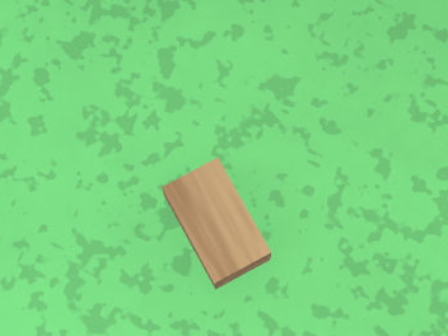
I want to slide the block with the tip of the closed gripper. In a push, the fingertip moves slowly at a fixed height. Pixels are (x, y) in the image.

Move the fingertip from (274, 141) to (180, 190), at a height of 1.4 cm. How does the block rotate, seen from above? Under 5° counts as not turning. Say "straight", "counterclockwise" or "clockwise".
counterclockwise
